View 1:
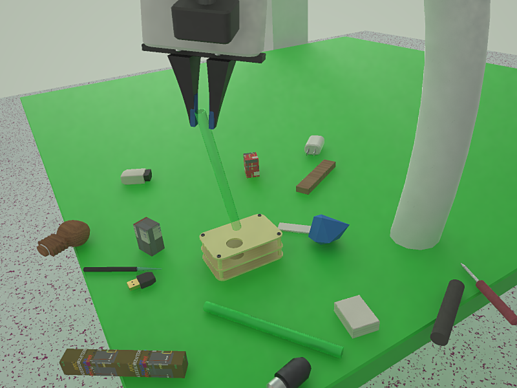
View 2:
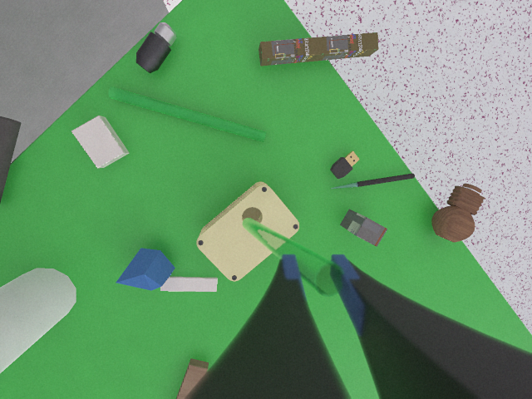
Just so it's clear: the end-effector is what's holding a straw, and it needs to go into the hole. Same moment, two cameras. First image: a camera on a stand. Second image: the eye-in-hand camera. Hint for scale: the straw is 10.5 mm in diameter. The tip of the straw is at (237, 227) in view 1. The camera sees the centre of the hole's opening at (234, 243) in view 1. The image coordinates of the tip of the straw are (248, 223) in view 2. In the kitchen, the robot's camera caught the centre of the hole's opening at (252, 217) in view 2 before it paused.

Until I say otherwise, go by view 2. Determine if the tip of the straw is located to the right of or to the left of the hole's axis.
Left
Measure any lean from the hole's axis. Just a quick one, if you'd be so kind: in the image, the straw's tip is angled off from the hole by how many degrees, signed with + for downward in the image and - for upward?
+8°
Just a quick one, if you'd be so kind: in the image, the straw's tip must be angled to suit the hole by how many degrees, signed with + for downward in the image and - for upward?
-8°
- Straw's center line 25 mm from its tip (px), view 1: (231, 210)
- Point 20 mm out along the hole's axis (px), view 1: (233, 228)
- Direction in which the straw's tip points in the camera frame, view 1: [0.21, 0.78, 0.59]
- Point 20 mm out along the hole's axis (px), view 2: (253, 222)
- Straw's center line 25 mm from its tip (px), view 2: (253, 227)
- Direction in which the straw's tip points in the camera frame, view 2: [-0.24, -0.03, 0.97]
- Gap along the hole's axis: 21.9 mm
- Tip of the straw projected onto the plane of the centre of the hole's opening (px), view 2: (247, 217)
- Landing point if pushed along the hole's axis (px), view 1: (238, 243)
